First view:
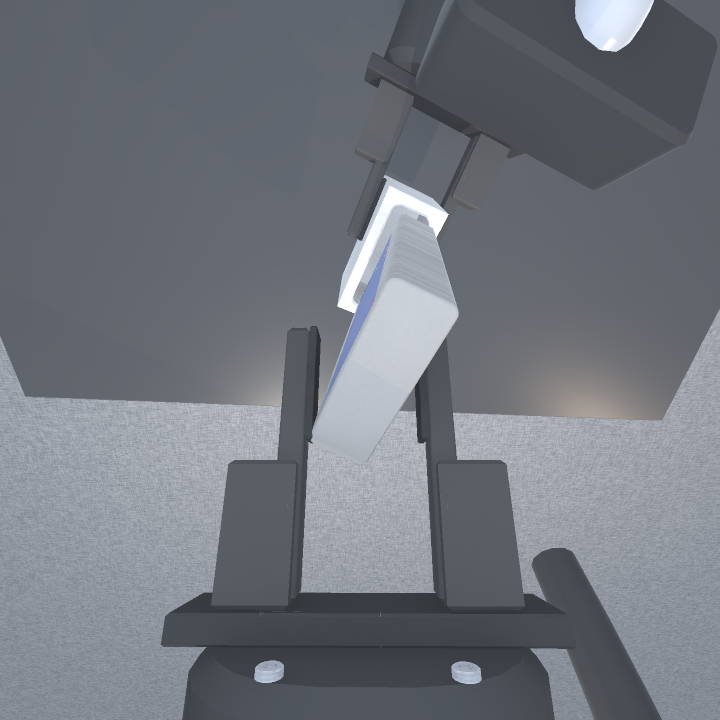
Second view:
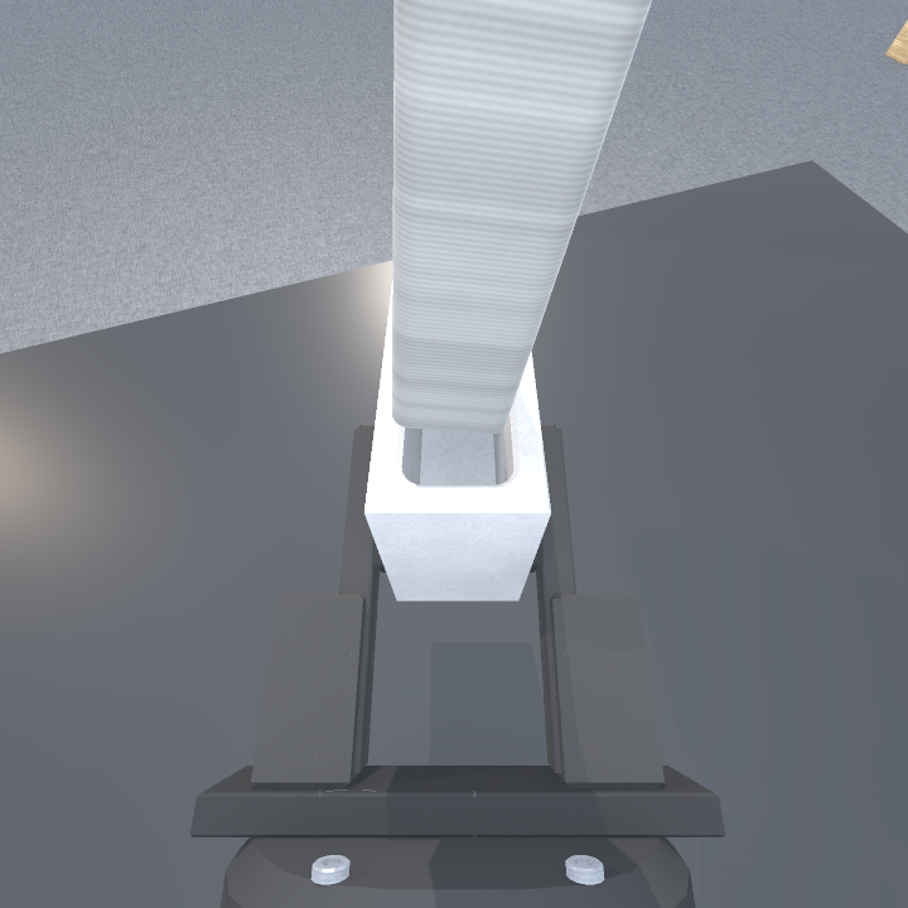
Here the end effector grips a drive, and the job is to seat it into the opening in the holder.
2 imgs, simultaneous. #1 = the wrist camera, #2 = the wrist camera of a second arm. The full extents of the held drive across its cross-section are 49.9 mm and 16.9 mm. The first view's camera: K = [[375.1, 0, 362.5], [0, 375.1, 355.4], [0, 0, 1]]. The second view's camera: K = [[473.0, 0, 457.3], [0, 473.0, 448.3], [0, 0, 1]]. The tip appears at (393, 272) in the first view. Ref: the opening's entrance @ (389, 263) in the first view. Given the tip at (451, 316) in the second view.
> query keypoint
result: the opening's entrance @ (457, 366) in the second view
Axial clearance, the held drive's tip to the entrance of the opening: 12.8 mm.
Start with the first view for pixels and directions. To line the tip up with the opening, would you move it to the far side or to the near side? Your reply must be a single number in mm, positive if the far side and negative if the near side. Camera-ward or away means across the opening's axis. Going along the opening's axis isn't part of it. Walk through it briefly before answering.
The first view: tip at (393, 272), opening at (389, 263)
The second view: tip at (451, 316), opening at (457, 366)
Let g be the gap along the axis, d the offset away from the first view's camera, and s the offset to the right in the first view
s ≈ 1.0 mm
In the first view it looks 4.3 mm out along the axis: 0.3 g + 0.95 d - 0.01 s = 4.3
In the second view it looks 8.7 mm out along the axis: 0.69 g + 0.59 d - 0.43 s = 8.7
Solving: g = 12.8 mm, d = 0.5 mm
Answer: -0.5

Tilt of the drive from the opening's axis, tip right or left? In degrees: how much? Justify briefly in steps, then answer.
Tip at (393, 272)
50 mm back along its center line: (386, 311)
If it were straight, that would be at (402, 318)
The difference has a component of 13.7 px left
At about 2.91 px/mm, that's 13.7 / 2.91 = 4.7 mm
Its tail end leans asin(4.7 / 50) = 5° that way, so its tip points right
Answer: right, 5 degrees

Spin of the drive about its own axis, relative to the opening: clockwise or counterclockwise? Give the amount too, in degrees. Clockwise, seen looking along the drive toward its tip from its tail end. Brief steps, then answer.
Across its tip, its midline runs from (377, 264) to (408, 279)
Matched to the opening, that would run from (377, 265) to (408, 279)
So it's rolled about 0°
Answer: 0 degrees

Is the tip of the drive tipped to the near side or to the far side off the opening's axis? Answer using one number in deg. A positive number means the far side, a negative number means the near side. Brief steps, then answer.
If it were straight, the drive would be seen about 19° from end-on
It's seen about 15° from end-on
Its tail end leans 19 - 15 = 4° to the near side, so its tip points to the far side
Answer: 4

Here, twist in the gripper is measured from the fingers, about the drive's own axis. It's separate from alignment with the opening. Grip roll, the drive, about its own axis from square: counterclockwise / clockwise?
clockwise
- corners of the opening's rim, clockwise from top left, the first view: (395, 202), (432, 220), (384, 315), (350, 301)
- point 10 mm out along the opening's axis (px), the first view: (390, 269)
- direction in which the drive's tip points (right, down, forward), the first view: [0.11, -0.47, 0.88]
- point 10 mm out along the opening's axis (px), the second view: (457, 327)
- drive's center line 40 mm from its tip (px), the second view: (492, 16)
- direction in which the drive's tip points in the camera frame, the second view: [-0.12, 0.55, 0.83]
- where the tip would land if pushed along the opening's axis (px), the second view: (452, 367)
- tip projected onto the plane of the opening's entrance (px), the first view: (391, 264)
